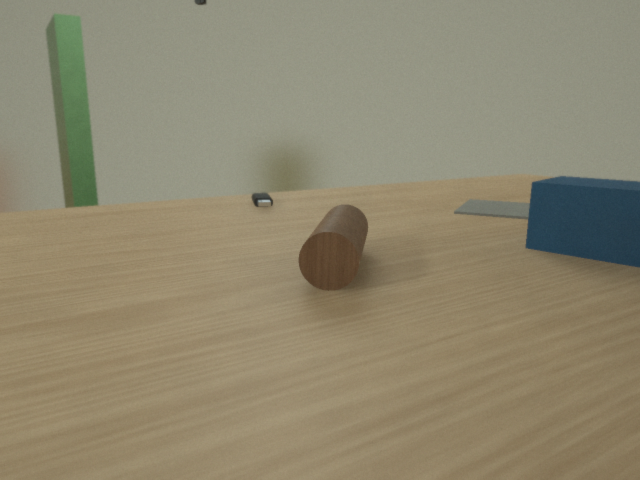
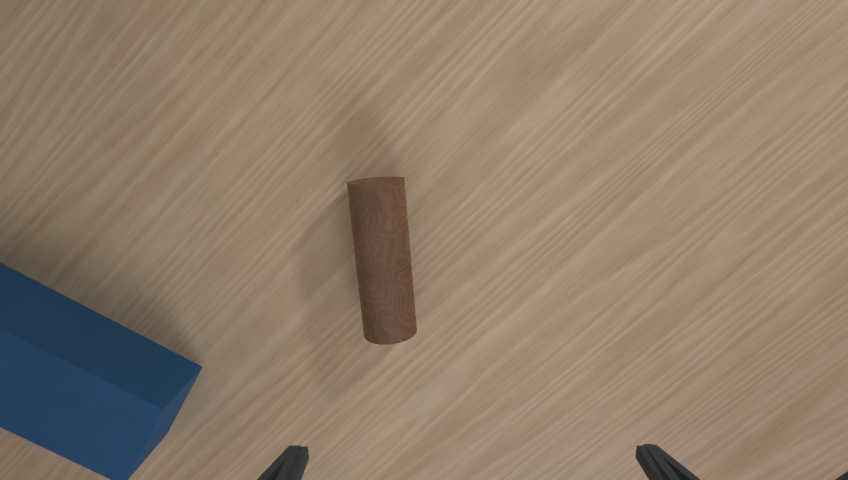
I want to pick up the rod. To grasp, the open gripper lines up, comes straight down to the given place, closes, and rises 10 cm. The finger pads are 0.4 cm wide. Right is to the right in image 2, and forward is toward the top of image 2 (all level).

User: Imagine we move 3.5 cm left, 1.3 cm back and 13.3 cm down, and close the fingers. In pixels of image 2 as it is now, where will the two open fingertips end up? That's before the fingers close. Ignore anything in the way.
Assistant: [307, 310] and [469, 308]

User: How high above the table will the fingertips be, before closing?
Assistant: 1.6 cm

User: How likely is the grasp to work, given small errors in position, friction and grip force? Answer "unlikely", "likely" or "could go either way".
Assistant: likely

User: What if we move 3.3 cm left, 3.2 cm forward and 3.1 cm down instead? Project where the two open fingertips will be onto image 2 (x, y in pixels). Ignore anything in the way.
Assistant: [227, 303] and [504, 301]

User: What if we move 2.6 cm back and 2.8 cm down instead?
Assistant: [332, 460] and [592, 459]
